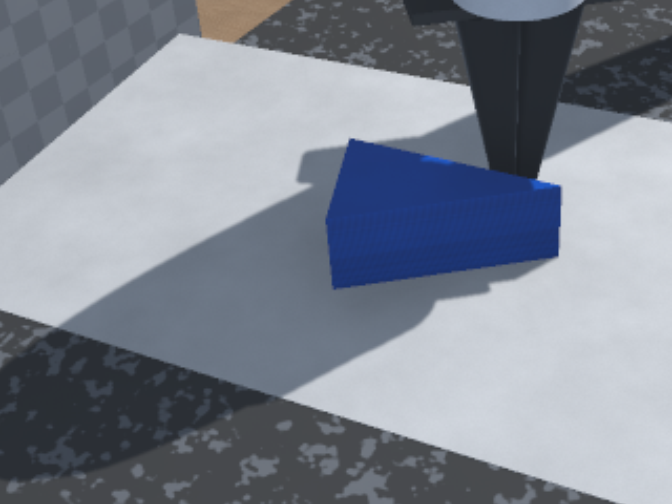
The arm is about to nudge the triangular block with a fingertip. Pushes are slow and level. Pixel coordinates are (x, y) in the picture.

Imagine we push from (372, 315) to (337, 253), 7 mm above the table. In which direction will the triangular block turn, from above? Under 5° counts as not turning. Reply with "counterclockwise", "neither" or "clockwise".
clockwise
